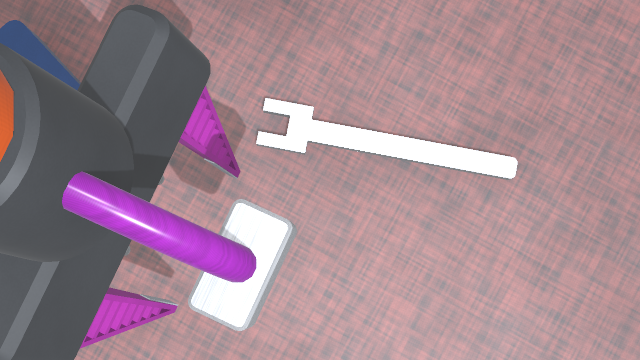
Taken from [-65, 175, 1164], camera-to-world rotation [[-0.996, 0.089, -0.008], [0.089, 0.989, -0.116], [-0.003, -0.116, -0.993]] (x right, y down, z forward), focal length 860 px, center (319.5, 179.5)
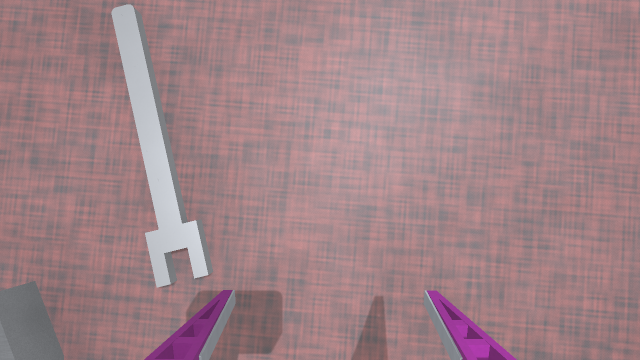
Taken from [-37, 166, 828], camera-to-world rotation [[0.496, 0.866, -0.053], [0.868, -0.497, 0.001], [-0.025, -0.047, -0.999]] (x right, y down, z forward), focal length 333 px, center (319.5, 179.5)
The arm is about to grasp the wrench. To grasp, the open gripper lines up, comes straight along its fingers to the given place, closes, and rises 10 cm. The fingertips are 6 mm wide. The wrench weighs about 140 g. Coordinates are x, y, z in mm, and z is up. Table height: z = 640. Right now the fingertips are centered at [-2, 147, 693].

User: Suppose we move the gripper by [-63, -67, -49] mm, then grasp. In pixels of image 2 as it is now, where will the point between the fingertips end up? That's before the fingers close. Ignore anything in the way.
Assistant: [167, 229]

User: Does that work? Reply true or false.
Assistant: true
